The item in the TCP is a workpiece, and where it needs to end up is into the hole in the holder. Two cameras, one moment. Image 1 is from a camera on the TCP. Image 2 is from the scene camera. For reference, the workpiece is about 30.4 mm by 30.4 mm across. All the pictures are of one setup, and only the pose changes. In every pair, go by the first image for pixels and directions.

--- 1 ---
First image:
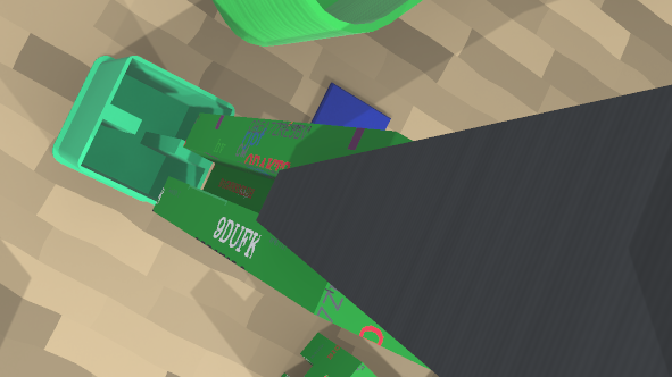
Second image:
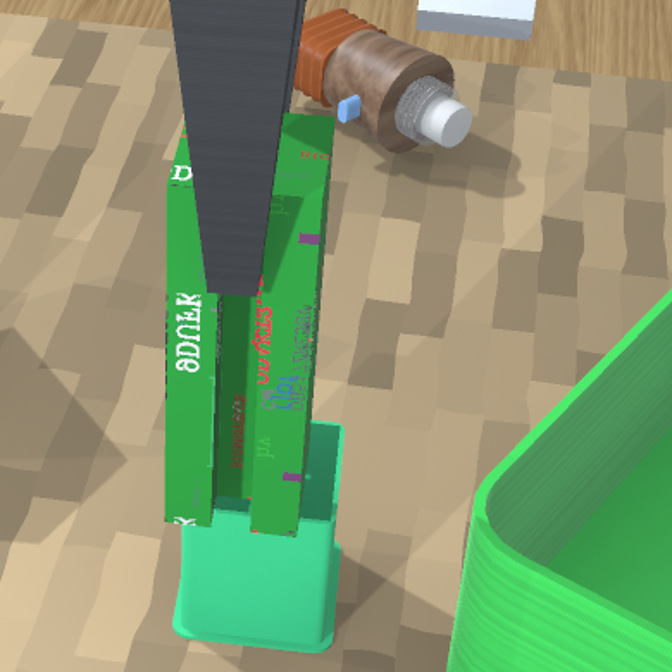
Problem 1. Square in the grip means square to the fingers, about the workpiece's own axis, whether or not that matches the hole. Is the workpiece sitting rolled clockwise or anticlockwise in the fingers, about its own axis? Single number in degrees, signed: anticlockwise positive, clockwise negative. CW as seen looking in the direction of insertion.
0

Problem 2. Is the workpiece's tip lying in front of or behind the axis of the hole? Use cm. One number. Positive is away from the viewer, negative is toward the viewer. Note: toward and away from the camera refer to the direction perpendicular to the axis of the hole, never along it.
1.87

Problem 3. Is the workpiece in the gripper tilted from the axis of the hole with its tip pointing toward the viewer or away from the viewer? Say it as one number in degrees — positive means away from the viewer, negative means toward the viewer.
0

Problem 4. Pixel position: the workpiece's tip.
(221, 184)

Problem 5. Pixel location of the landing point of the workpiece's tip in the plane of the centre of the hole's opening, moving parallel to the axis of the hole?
(208, 179)

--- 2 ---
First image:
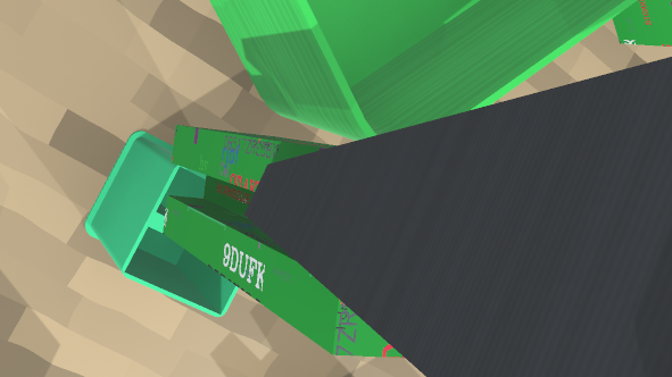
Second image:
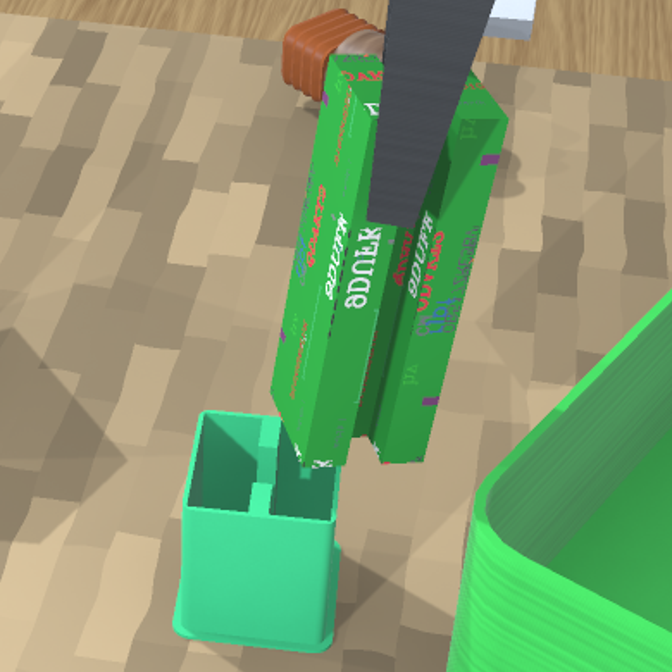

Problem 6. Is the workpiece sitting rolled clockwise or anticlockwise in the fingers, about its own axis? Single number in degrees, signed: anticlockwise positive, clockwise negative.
20

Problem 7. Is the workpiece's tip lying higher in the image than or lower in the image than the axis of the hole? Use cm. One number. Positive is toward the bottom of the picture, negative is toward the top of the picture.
-1.98

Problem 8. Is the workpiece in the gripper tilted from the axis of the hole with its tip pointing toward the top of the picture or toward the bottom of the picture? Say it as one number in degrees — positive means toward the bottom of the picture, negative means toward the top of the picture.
7

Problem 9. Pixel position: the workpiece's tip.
(220, 184)

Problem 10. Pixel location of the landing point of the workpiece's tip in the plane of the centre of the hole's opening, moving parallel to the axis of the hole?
(209, 176)
